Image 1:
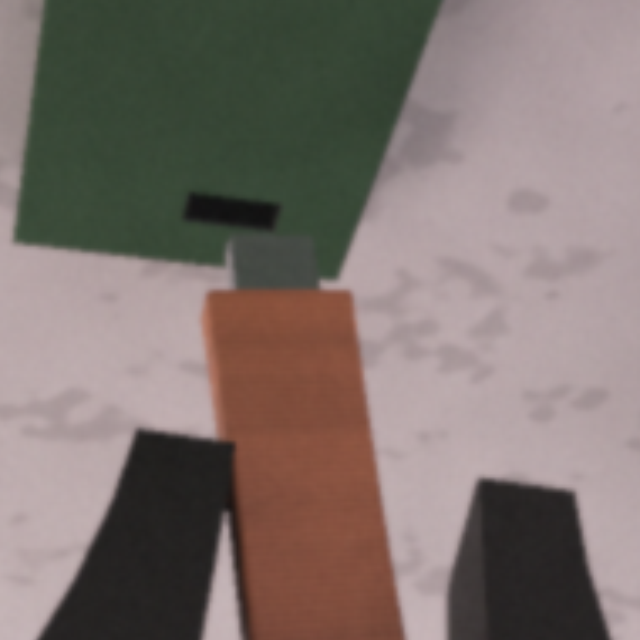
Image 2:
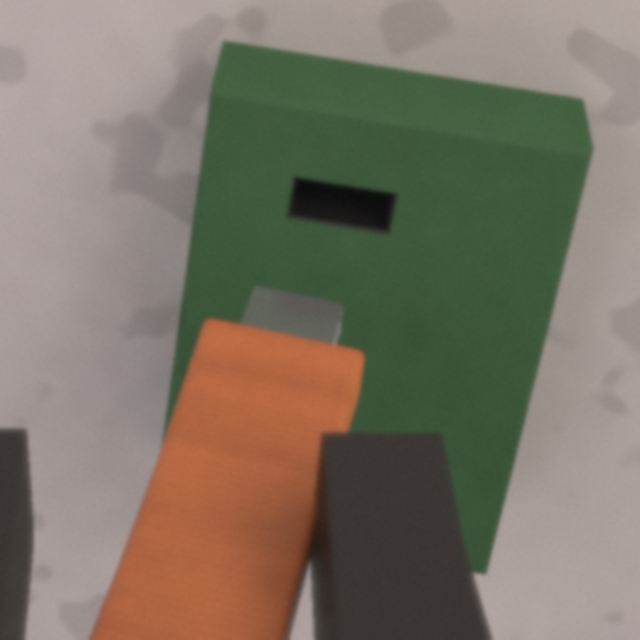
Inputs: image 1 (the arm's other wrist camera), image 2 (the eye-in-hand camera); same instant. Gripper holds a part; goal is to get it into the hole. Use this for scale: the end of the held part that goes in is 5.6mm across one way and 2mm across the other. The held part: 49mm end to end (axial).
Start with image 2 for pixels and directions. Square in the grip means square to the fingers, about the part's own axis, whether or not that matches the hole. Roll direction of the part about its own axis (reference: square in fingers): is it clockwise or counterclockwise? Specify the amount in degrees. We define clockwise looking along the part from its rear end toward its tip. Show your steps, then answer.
Across its tip, its midline runs from (253, 298) to (342, 317)
Square in the fingers, that would run from (252, 301) to (342, 315)
So it's rolled about 3° clockwise
Answer: clockwise, 3°

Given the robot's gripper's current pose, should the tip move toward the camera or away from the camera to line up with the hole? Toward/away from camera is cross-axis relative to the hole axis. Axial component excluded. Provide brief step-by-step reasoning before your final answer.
Image 2: tip at (297, 308), hole at (341, 205)
Image 1: tip at (268, 244), hole at (232, 212)
Let g be the gap along the axis, d the offset away from image 2's camera, and s the offset to the right in image 2
s ≈ -2.1 mm
In image 2 it looks 6.4 mm out along the axis: 0.53 g + 0.85 d + 0.02 s = 6.4
In image 1 it looks 2.1 mm out along the axis: 0.76 g - 0.65 d - 0.06 s = 2.1
Solving: g = 5.9 mm, d = 3.9 mm
Answer: toward

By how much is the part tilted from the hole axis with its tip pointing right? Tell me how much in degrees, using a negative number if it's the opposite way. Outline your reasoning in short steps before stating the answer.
Tip at (297, 308)
20 mm back along its center line: (223, 539)
If it were straight, that would be at (269, 546)
The difference has a component of 46.7 px left
At about 20.13 px/mm, that's 46.7 / 20.13 = 2.3 mm
Its rear end leans asin(2.3 / 20) = 7° that way, so its tip points right
Answer: 7

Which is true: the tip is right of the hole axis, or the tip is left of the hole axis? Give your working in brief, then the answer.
Tip at (297, 308), hole at (341, 205)
Gap along the axis ≈ 5.9 mm
Pushed straight in, it lands at (303, 254)
Its miss has a component of 33.1 px left
Scale that way ≈ 15.67 px/mm
Offset = 33.1 / 15.67 = 2.1 mm
Answer: left

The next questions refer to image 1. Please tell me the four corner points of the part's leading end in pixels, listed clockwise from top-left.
(229, 233), (312, 234), (306, 254), (224, 253)

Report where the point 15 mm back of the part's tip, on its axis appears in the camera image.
(295, 437)

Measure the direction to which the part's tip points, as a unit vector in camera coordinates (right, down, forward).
[-0.20, -0.72, 0.67]

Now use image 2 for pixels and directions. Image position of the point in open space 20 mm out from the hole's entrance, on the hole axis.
(325, 410)

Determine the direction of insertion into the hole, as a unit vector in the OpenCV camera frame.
[0.10, -0.39, 0.92]

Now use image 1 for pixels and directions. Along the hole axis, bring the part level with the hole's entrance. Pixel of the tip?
(269, 178)
